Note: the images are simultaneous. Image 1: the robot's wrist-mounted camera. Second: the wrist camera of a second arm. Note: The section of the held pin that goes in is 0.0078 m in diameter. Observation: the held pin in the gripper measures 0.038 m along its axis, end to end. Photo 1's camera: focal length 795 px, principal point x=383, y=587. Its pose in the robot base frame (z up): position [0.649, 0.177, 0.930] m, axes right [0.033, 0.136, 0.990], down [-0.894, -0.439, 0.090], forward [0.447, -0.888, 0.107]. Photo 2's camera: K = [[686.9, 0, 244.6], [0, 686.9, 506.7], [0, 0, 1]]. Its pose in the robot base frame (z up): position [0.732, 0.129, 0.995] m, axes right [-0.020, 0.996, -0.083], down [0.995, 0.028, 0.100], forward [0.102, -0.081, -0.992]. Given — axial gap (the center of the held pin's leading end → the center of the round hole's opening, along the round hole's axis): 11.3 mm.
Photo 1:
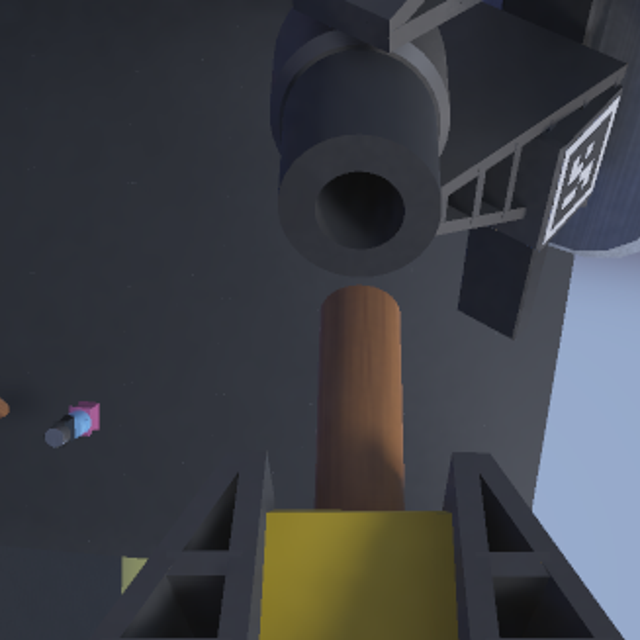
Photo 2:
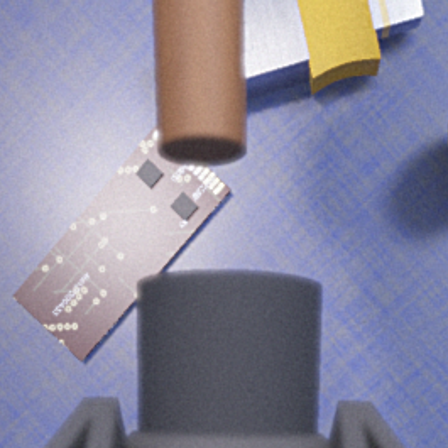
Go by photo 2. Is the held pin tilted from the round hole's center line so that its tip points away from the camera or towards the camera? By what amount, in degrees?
0°
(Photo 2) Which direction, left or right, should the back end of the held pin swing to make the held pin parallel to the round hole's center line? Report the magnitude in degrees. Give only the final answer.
right, 2°
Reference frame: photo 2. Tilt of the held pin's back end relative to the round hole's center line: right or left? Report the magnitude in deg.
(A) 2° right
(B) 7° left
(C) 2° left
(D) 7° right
C
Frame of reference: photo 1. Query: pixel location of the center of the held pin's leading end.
x=360, y=315
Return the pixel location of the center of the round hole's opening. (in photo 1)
x=359, y=212
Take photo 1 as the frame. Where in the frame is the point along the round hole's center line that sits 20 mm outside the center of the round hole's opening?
x=359, y=366
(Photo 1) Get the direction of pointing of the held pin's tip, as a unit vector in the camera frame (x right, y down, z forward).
[-0.01, -0.91, 0.41]
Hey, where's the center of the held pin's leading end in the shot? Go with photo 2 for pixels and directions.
x=202, y=151
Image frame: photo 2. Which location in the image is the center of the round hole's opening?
x=229, y=287
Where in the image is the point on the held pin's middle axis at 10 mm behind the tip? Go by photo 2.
x=199, y=26
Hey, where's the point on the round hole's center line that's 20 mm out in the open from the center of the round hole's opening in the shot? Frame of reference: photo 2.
x=232, y=44
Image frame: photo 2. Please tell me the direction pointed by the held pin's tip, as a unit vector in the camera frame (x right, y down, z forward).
[0.02, 0.99, 0.15]
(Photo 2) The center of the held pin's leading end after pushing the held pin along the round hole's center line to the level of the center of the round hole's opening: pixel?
x=201, y=286
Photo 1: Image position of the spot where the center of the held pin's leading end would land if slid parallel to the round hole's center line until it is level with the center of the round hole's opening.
x=360, y=233
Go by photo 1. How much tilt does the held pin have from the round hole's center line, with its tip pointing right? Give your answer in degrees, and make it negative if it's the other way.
0
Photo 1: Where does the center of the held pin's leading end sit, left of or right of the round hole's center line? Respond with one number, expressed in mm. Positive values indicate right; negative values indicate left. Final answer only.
0.0
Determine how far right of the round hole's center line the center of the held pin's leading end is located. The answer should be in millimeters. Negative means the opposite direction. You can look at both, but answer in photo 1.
0.0
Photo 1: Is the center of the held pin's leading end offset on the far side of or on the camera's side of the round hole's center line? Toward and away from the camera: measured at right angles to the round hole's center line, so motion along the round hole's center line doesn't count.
far side
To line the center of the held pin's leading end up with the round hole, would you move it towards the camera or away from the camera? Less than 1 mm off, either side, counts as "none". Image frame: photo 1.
towards
